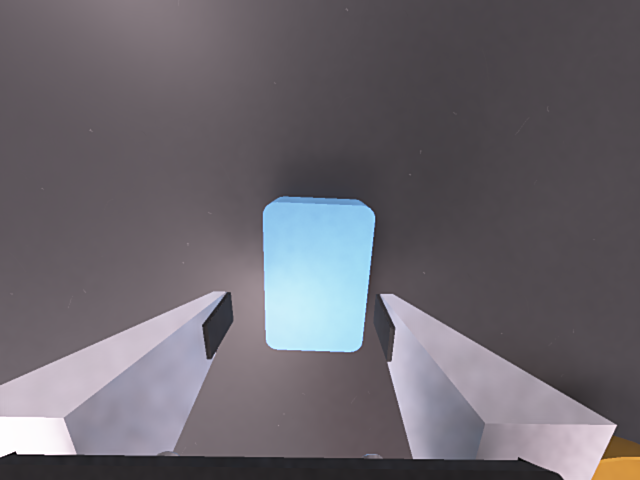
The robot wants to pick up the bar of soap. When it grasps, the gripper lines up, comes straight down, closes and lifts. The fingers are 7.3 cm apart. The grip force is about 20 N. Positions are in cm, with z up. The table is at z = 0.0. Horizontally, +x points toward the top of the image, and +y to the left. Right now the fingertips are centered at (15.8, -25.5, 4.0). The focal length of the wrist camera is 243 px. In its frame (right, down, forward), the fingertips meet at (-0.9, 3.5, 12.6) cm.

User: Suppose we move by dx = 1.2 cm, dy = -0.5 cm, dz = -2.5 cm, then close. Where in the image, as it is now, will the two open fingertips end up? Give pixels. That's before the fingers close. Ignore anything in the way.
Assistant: (253, 266) and (374, 268)

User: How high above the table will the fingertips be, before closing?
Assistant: 1.5 cm

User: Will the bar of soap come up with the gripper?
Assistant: Yes
